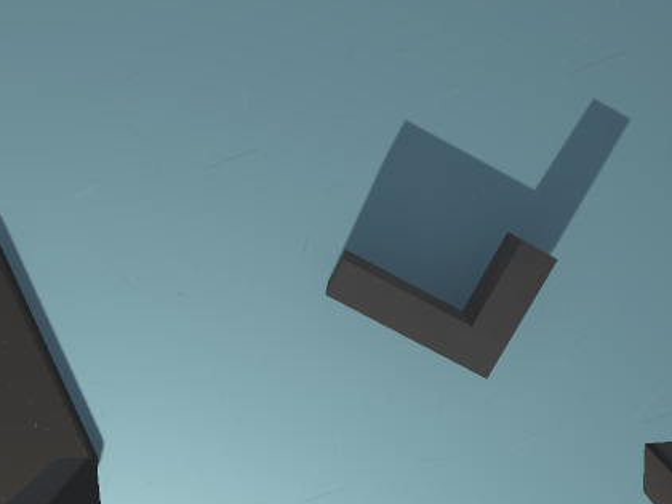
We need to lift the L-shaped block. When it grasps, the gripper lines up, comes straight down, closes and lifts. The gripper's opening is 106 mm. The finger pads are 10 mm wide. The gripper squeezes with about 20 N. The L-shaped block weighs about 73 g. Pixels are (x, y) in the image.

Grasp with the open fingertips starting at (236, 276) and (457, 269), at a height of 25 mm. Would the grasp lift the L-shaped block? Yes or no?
No
